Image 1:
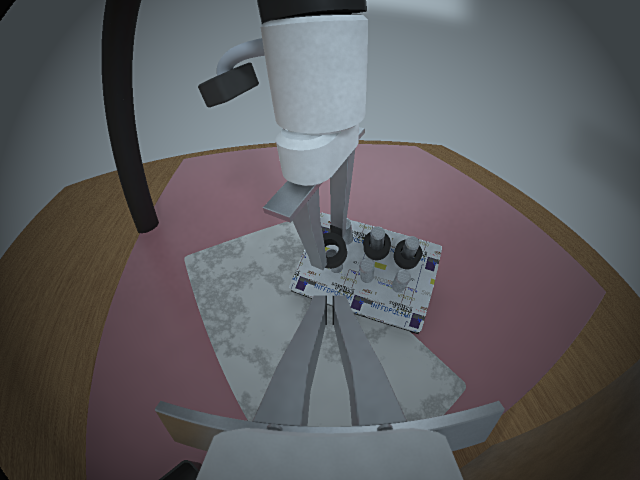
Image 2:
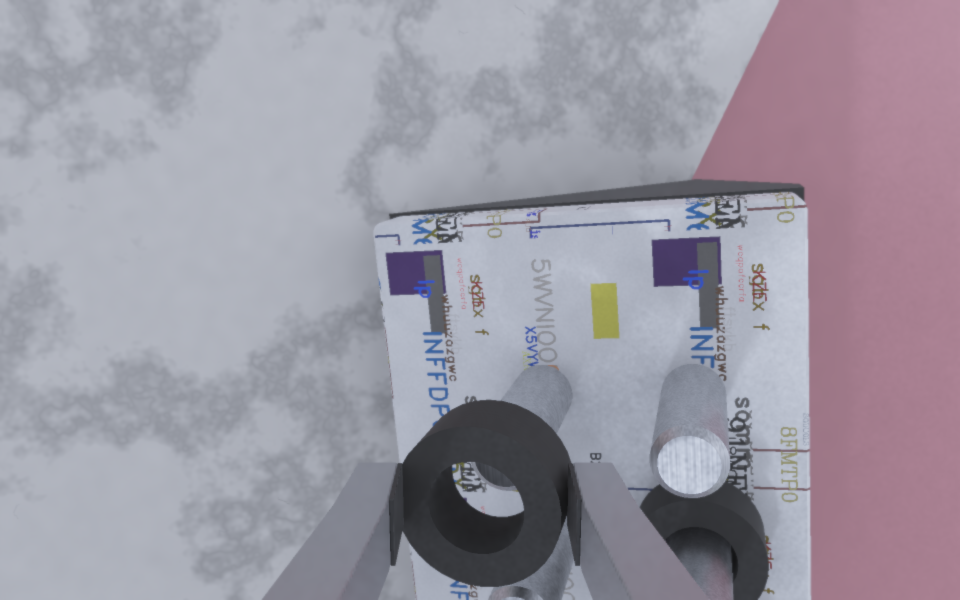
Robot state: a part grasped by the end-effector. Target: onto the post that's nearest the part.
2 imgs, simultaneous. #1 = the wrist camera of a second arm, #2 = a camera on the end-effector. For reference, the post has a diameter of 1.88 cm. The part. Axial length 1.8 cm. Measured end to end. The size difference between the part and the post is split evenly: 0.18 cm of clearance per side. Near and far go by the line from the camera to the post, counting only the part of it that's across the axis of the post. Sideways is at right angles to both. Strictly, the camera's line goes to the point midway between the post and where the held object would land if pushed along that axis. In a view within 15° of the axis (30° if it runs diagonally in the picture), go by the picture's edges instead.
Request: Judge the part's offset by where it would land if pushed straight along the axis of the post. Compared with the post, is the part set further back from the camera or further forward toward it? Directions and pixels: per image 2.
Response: Further back
